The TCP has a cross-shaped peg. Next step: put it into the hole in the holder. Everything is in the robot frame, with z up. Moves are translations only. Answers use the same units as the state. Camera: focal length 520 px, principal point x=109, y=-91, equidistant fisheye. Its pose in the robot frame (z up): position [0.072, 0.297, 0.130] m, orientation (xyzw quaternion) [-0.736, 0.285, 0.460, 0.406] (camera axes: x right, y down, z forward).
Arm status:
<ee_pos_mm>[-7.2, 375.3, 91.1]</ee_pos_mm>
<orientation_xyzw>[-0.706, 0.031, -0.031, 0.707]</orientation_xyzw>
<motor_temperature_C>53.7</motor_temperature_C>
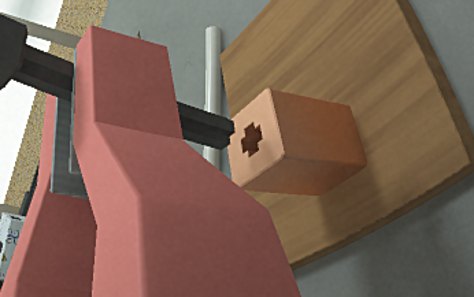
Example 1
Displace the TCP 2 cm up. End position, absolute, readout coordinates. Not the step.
[-7.2, 375.3, 111.1]
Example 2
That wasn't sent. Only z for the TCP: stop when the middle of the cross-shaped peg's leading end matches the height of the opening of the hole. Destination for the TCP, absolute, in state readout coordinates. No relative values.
[-7.2, 375.3, 81.8]
